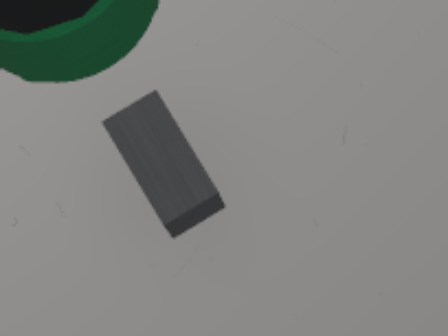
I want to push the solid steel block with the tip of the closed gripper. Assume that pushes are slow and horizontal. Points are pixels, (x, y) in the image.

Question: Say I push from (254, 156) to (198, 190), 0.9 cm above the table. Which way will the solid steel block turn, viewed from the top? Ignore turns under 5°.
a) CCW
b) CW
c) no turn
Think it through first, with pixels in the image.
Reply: In the image, it goes mostly left.
The center of mass is at (164, 165).
The push's line passes below the center of mass.
Pushing left, below the center of mass, turns it clockwise.
Answer: b
